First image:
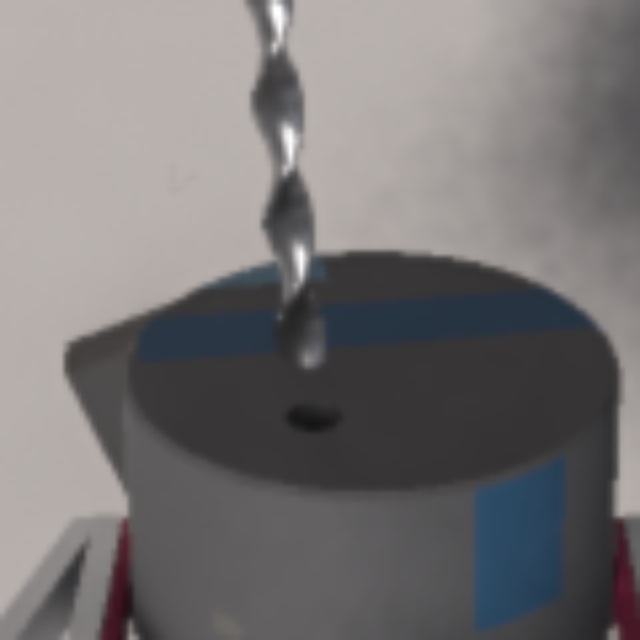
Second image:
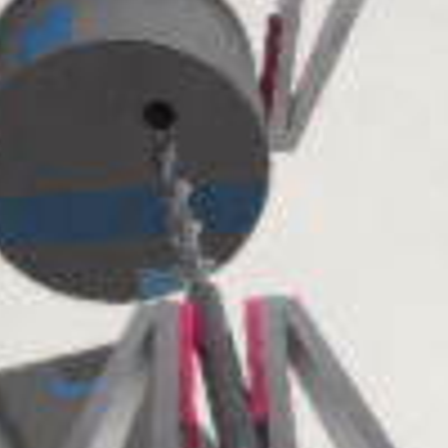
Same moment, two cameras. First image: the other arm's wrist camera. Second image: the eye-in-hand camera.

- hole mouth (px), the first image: (314, 416)
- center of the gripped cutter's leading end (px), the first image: (301, 356)
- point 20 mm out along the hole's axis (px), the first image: (308, 136)
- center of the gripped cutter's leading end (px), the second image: (166, 146)
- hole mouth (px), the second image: (159, 115)
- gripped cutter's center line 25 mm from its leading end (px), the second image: (191, 251)
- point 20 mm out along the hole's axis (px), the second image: (164, 209)
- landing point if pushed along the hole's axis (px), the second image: (165, 132)
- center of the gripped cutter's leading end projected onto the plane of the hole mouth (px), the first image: (301, 401)
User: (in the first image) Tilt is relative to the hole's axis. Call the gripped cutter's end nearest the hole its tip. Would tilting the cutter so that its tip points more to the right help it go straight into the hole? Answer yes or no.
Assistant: no
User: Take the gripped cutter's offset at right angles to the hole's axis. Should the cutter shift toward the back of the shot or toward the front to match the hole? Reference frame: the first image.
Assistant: Toward the front
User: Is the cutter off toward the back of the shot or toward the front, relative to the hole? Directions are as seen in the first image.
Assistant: Toward the back
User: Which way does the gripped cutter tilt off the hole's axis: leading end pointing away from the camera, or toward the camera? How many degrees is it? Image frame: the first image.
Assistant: 5° away
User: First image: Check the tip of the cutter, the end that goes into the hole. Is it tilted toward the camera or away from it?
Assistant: Away from it
